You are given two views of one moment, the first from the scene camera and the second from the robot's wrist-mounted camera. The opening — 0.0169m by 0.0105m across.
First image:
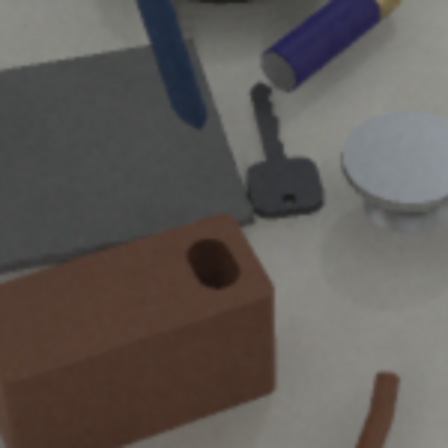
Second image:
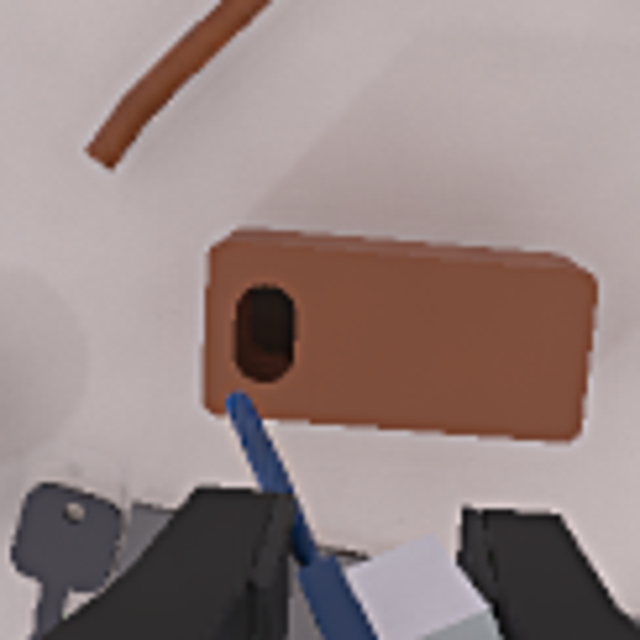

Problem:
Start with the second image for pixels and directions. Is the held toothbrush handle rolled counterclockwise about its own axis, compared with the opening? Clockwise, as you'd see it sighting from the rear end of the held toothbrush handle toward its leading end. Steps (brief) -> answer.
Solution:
Across its leading end, its midline runs from (236, 421) to (250, 415)
Matched to the opening, that would run from (236, 417) to (251, 418)
So it's rolled about 25° counterclockwise
Answer: yes

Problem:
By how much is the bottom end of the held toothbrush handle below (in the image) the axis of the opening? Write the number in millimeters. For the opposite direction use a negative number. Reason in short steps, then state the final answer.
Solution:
Leading end at (243, 418), opening at (264, 334)
Gap along the axis ≈ 39.9 mm
Pushed straight in, it lands at (263, 375)
Its miss has a component of 41.4 px down in the image
Scale that way ≈ 5.81 px/mm
Offset = 41.4 / 5.81 = 7.1 mm
Answer: +7.1

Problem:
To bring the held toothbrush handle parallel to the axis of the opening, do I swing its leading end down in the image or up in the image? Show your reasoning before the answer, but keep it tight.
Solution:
Leading end at (243, 418)
50 mm back along its center line: (286, 509)
If it were straight, that would be at (206, 497)
The difference has a component of 13.8 px down in the image
At about 8.4 px/mm, that's 13.8 / 8.4 = 1.6 mm
Its rear end leans asin(1.6 / 50) = 2° that way, so its leading end points up in the image
Answer: down

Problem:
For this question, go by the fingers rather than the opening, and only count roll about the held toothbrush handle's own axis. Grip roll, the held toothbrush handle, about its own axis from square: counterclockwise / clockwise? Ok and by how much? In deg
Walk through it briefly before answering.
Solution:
Across its leading end, its midline runs from (236, 421) to (250, 415)
Square in the fingers, that would run from (236, 417) to (251, 418)
So it's rolled about 25° counterclockwise
Answer: counterclockwise, 25°

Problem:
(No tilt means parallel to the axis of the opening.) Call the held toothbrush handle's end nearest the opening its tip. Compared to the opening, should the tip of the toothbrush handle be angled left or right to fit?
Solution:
Right.

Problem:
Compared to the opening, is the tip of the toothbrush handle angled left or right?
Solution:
Left.

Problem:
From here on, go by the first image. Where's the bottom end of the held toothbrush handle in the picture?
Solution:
(193, 122)

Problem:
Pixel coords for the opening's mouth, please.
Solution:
(213, 263)

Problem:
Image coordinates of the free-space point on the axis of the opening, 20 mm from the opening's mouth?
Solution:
(209, 204)

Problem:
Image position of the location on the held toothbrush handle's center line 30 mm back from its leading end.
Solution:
(162, 27)

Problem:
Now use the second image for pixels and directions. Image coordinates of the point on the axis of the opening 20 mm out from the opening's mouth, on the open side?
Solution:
(255, 350)

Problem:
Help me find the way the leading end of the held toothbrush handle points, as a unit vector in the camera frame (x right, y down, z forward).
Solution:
[-0.20, -0.30, 0.93]

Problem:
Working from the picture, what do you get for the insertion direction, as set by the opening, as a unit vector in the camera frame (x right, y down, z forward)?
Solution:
[-0.01, -0.27, 0.96]

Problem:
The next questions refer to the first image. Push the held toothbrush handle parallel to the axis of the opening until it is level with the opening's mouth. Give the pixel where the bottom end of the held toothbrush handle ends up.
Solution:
(201, 244)
